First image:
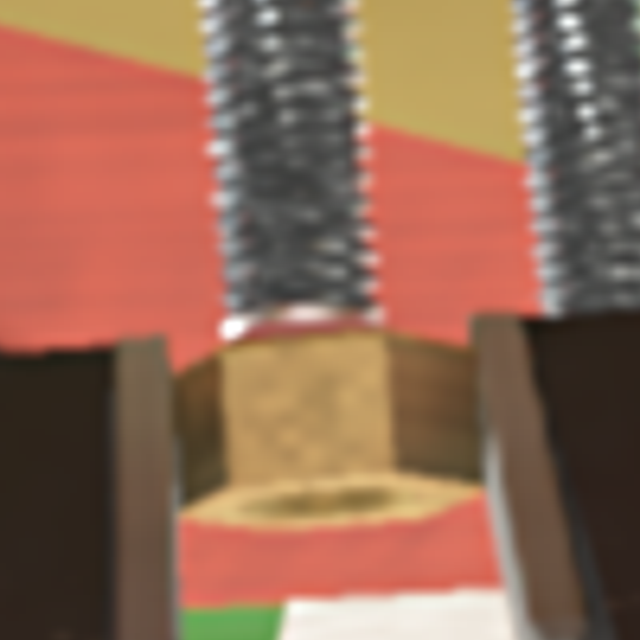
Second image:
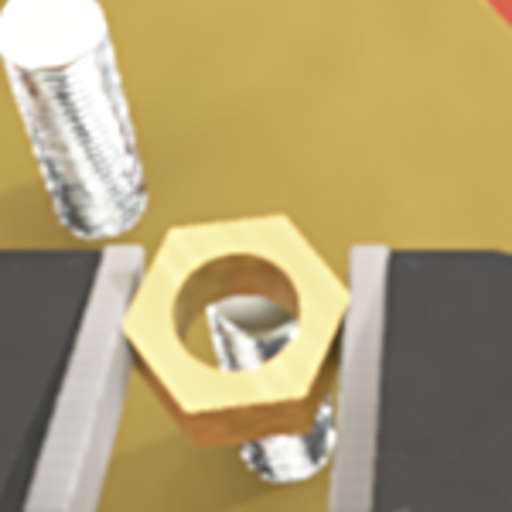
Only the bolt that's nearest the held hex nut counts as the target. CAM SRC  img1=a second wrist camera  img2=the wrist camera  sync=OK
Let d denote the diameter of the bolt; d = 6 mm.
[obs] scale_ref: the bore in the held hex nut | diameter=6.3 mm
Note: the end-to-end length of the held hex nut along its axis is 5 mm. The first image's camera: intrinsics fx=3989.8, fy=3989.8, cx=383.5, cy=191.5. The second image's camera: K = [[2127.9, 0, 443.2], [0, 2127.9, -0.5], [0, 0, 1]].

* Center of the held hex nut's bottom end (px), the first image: [321, 358]
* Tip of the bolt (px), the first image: [303, 331]
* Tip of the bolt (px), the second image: [261, 285]
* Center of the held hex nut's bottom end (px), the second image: [243, 353]
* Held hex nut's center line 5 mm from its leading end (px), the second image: [236, 311]
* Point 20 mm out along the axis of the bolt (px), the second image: [228, 93]
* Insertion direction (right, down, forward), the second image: [0.00, 0.54, 0.84]
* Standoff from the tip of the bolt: 2.0 mm
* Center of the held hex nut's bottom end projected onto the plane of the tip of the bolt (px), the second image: [247, 369]
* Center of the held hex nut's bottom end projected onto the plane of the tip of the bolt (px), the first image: [317, 303]

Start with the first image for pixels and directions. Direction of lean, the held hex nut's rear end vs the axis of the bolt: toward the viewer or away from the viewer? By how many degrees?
0°

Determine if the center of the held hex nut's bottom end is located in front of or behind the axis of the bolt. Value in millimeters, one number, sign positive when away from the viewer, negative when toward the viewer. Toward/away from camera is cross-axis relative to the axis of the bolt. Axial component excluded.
-4.7

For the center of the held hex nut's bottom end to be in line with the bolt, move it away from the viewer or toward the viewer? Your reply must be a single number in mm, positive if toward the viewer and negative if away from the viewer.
-4.7

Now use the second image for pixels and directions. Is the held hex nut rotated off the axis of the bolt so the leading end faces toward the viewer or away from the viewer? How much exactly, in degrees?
0°

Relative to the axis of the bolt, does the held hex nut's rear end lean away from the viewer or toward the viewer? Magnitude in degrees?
0°
